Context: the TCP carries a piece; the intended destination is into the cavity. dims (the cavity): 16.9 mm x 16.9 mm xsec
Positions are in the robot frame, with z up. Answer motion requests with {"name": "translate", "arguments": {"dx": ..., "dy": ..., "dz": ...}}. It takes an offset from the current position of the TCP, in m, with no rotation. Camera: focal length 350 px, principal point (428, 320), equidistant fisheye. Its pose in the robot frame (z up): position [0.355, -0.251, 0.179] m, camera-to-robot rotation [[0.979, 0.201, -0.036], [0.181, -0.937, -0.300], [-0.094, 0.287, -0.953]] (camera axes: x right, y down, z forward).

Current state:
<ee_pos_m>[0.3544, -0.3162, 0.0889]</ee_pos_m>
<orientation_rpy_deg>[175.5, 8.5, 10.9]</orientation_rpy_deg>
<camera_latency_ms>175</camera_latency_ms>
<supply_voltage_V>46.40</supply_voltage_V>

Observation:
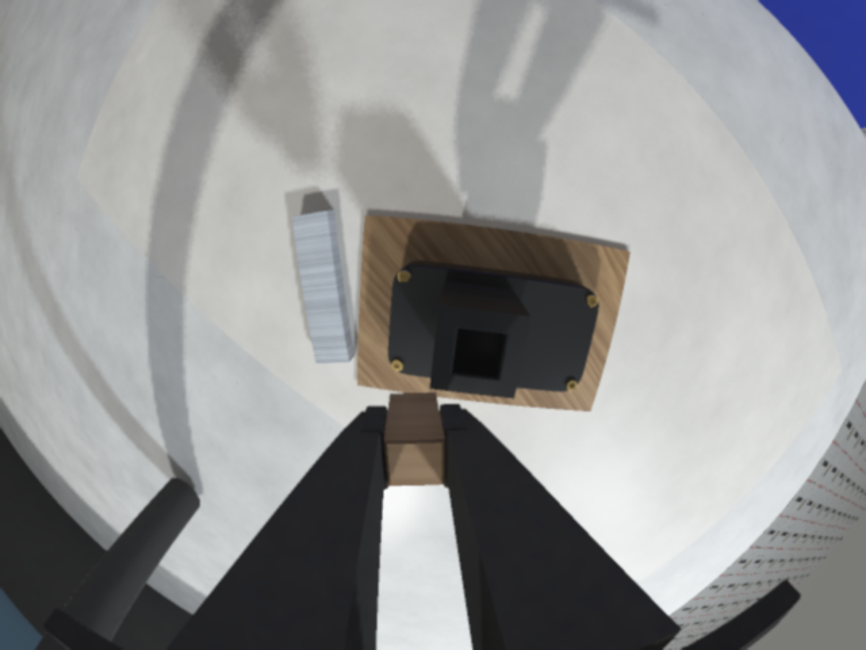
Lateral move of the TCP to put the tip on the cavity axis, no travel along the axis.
{"name": "translate", "arguments": {"dx": 0.0181, "dy": 0.0227, "dz": 0.0000}}
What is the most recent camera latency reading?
175 ms
